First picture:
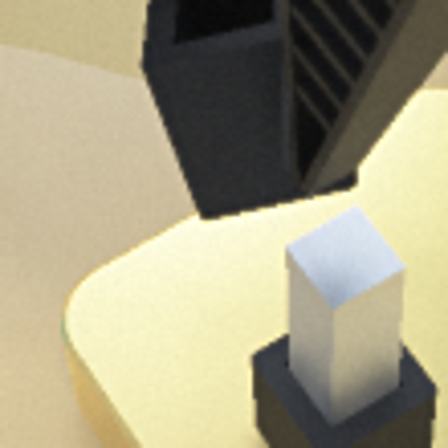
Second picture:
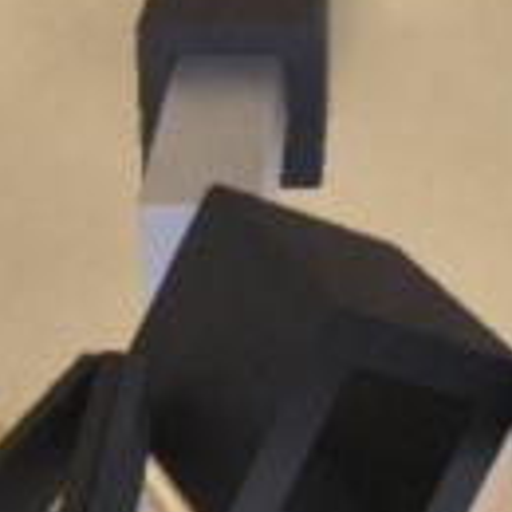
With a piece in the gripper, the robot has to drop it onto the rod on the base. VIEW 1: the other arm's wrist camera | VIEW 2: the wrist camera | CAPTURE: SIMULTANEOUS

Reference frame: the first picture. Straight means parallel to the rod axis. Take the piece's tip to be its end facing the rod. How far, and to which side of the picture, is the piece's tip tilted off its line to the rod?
15° to the right
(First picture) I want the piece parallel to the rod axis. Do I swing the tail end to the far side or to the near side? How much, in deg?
near side, 23 deg
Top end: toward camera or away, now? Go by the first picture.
away
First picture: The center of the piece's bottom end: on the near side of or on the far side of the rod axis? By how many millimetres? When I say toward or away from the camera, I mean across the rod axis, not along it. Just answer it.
far side, 2.6 mm
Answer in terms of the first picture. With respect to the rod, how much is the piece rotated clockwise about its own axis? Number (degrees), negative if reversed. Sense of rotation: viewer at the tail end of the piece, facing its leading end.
30
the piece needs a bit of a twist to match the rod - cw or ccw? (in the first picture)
ccw
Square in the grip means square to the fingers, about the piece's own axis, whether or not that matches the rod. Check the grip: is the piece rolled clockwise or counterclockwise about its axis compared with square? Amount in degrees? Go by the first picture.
clockwise, 30 deg
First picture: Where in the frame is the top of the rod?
(345, 256)
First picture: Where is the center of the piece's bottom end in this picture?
(280, 159)
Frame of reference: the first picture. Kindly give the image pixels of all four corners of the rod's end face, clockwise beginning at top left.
(285, 245), (357, 204), (405, 267), (333, 309)
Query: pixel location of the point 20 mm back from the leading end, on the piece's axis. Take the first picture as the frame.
(230, 19)
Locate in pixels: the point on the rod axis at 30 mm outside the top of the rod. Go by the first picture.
(346, 127)
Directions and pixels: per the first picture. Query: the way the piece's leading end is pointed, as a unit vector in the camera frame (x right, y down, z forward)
[0.26, 0.78, 0.58]
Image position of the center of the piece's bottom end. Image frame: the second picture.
(256, 318)
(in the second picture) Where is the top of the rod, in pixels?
(199, 259)
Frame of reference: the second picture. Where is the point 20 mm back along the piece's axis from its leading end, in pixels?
(369, 443)
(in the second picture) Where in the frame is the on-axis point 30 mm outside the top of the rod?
(161, 453)
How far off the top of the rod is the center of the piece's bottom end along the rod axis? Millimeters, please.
18.9 mm
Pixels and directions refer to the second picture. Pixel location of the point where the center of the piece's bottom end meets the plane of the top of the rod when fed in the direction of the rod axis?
(271, 208)
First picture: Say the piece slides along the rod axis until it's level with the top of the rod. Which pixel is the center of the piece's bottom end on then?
(283, 238)
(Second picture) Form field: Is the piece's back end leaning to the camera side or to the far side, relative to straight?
The back end leans 6° to the camera side.
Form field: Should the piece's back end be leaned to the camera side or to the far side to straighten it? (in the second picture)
The back end should be leaned 6° to the far side.
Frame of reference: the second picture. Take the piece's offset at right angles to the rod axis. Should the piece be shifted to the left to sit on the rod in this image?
Yes
